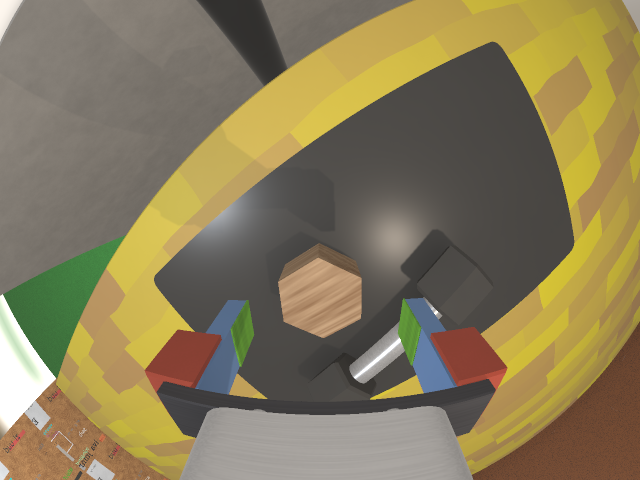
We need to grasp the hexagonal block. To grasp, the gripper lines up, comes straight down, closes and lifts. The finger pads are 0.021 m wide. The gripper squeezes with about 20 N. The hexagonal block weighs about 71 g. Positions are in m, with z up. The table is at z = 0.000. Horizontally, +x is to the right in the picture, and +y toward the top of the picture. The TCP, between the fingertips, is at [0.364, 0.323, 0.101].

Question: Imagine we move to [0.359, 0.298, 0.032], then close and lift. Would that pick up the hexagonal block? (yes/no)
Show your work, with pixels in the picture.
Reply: Open fingertips: [272, 296] and [366, 296]
Their height above the table: 0.032 m
Way in: clear.
The fingers overlap it by 0.004 m from their tips.
Width at the pads: 0.061 m
Once gripped, the pads press on it head-on.
Weight: about 71 g
Center of mass: [321, 290], 0.001 m horizontally from the middle of where it's gripped
The pads can hold that.
Answer: yes
